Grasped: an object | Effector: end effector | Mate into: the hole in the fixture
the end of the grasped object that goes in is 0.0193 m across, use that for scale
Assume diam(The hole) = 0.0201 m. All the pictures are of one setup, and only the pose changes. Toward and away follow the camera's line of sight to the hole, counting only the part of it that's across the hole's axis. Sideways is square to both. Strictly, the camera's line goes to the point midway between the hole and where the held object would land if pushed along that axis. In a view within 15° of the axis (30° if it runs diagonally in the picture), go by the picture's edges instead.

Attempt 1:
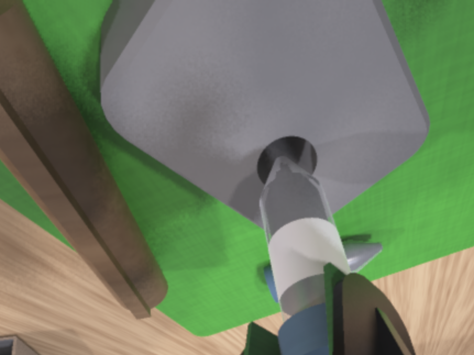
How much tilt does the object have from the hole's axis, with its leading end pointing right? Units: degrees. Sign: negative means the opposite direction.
2

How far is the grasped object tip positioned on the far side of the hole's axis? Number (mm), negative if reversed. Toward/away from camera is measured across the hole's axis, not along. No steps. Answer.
-2.7
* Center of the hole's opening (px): (287, 165)

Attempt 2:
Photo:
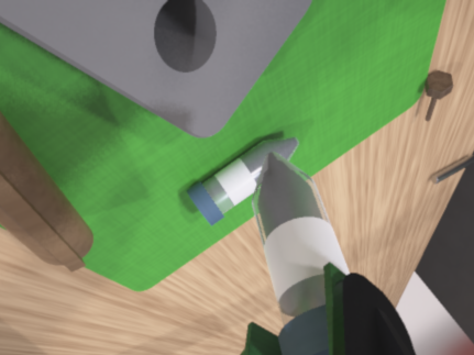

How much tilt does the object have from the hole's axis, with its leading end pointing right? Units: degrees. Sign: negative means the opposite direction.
13

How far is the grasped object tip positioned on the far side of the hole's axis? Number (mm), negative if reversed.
11.8
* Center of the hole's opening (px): (186, 36)

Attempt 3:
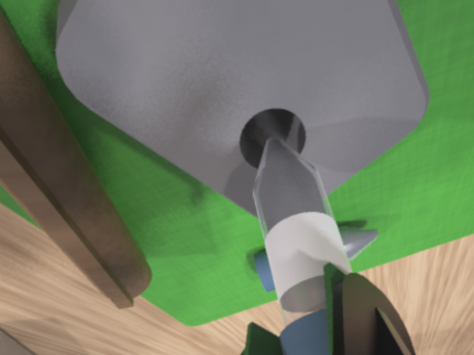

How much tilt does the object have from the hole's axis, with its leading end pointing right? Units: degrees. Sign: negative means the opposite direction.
1

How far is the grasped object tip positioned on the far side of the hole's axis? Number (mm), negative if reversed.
0.2
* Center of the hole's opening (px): (273, 142)

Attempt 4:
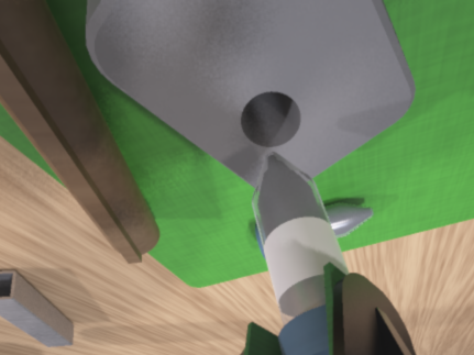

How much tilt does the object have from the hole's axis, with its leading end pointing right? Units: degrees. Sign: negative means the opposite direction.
-5

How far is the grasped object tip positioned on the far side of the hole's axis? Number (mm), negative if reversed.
-2.2
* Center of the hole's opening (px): (271, 121)

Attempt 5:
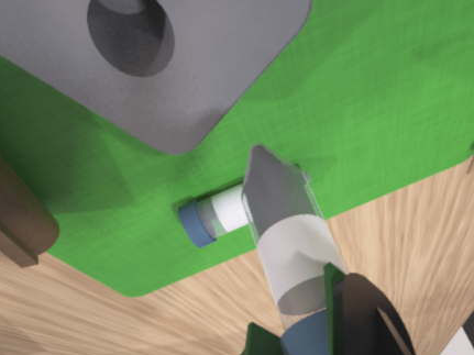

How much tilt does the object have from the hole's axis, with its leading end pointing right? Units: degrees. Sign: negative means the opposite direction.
0

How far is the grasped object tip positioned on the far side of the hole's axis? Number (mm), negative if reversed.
22.2
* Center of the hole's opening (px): (133, 34)

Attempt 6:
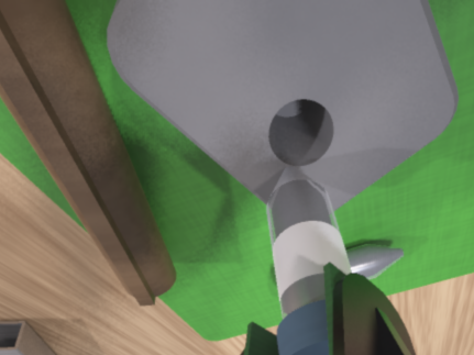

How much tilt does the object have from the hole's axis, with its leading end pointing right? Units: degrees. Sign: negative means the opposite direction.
0

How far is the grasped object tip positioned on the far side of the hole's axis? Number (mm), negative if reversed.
9.2
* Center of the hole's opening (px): (301, 135)

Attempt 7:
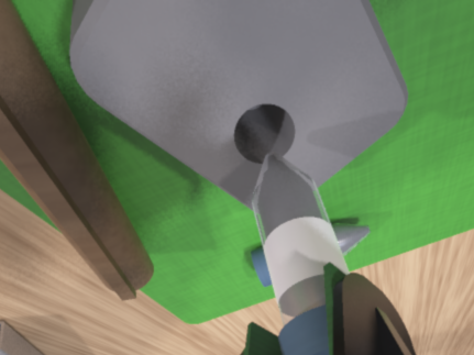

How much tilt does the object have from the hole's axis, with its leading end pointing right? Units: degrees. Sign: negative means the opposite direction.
0

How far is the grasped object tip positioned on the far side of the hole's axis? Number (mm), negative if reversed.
0.0
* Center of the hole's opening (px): (265, 136)

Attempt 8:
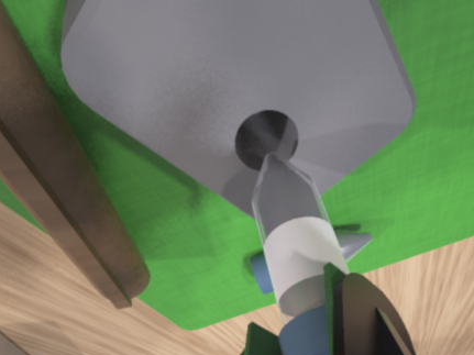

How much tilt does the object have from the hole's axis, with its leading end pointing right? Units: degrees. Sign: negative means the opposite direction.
0

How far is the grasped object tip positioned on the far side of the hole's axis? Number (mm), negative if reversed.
2.2
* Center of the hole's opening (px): (267, 143)
